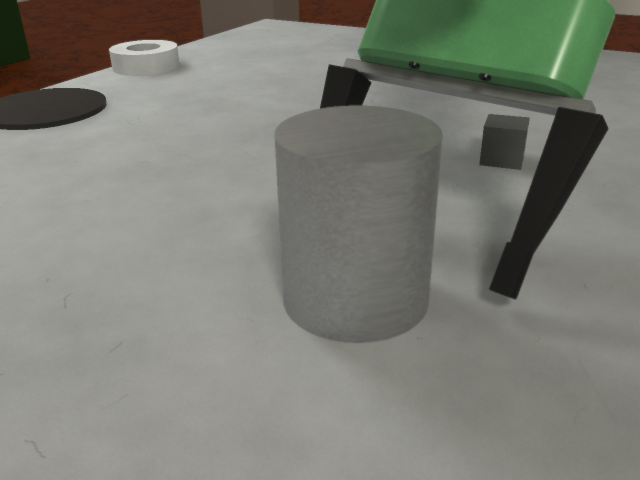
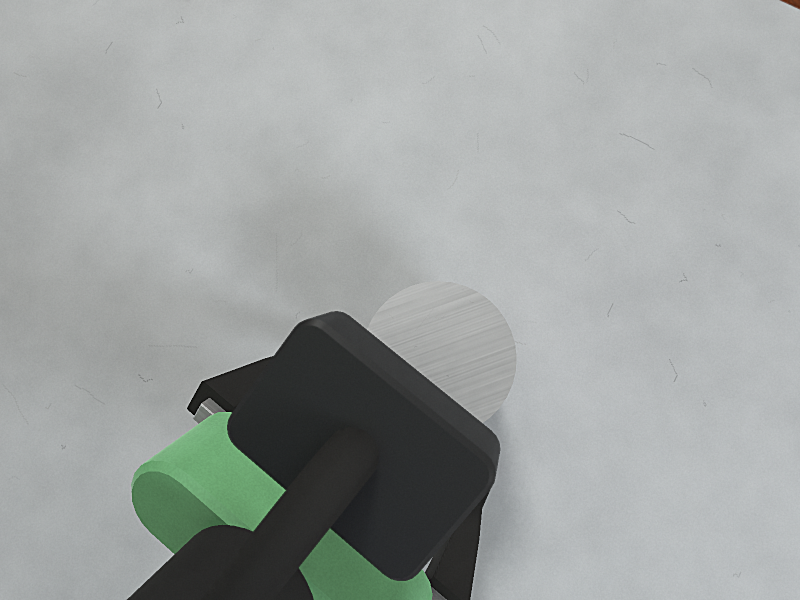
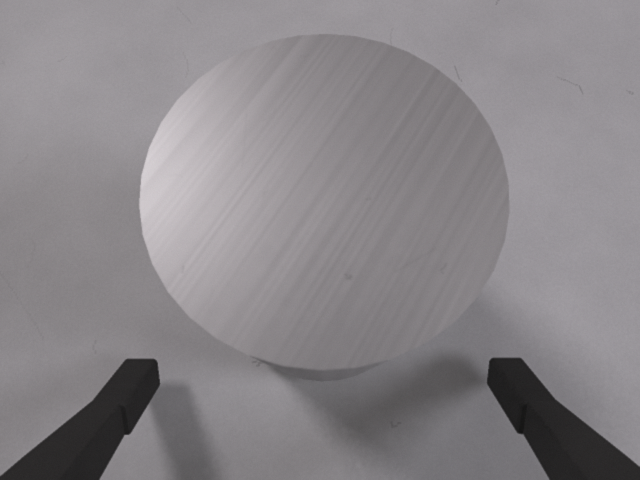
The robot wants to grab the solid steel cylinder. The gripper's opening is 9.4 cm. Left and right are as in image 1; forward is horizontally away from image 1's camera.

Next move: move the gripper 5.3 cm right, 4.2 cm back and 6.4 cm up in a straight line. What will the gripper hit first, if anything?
The solid steel cylinder
